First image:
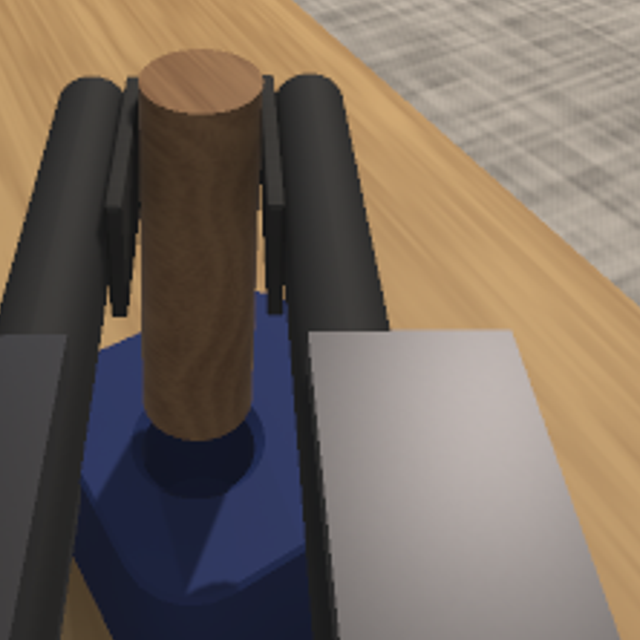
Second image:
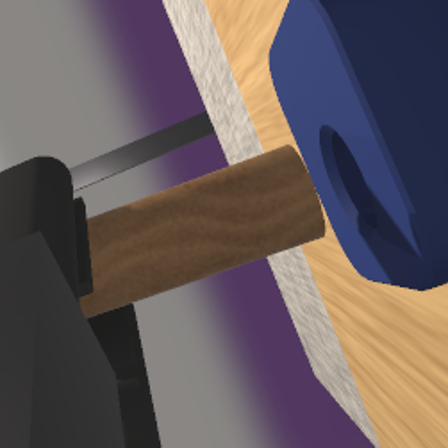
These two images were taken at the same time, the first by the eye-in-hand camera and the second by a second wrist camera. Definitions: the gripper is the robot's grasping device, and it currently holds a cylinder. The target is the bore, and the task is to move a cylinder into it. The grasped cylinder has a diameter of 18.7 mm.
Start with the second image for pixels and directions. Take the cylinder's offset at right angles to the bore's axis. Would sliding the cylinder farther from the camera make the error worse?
Yes

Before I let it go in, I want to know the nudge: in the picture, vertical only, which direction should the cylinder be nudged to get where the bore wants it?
Down

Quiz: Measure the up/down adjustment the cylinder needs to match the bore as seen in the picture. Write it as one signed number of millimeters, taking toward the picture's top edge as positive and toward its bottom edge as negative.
-1 mm

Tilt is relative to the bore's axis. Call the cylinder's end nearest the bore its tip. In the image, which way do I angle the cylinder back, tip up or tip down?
Tip up

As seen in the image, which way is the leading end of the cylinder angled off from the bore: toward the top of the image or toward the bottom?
bottom

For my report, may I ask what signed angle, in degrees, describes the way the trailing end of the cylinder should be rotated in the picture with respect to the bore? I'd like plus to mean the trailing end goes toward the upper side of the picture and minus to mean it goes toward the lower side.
-2°
